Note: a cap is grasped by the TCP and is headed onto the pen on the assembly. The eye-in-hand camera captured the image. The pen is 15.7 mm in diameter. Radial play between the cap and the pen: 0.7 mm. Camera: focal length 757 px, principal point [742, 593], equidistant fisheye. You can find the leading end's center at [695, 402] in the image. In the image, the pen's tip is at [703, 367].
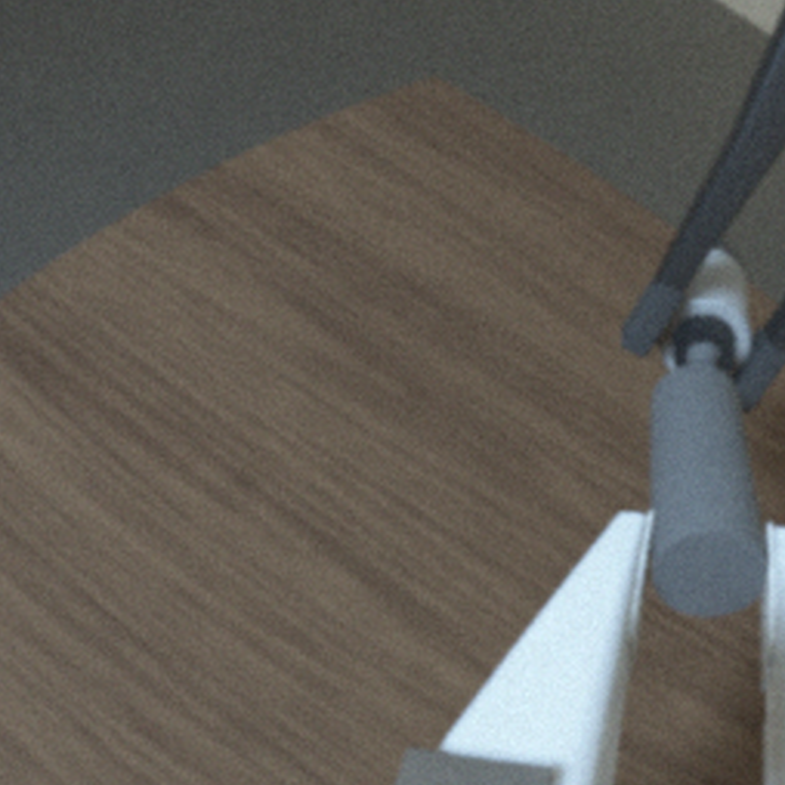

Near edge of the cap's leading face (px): [696, 364]
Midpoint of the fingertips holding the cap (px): [708, 536]
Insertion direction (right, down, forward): [-0.03, -0.71, 0.71]
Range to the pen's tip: 17.1 cm
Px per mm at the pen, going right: 4.5
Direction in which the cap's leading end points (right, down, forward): [-0.10, -0.71, 0.69]
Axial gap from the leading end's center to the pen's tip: 7 mm
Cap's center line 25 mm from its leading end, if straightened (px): [692, 468]
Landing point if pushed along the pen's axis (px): [695, 387]
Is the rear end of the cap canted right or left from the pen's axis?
Right
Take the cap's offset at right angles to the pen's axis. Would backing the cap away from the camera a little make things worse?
Yes
